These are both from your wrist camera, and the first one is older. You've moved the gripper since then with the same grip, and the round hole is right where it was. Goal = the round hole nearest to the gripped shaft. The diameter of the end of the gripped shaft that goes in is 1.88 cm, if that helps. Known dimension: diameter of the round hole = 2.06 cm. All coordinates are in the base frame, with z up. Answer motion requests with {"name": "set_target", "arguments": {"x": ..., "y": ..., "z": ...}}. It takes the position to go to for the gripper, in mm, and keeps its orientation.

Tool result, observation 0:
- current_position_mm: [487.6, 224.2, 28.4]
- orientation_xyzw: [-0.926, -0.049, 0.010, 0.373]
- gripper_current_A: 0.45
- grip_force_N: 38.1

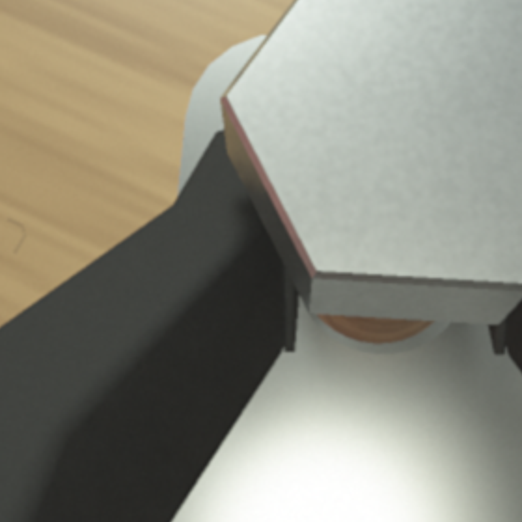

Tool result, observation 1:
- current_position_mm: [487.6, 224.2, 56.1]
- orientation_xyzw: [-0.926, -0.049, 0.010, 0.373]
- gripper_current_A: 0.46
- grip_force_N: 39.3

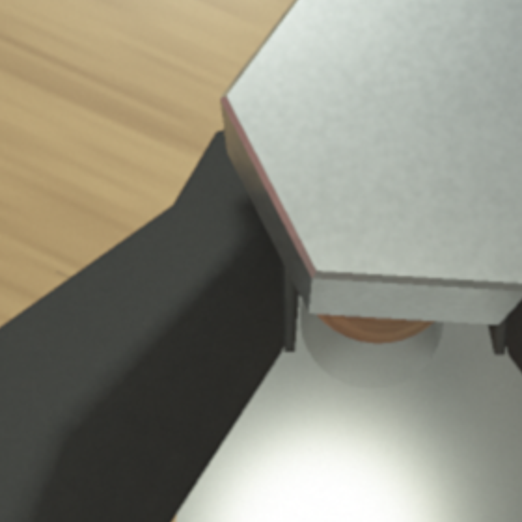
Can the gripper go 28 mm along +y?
{"name": "set_target", "arguments": {"x": 487.6, "y": 252.2, "z": 56.1}}
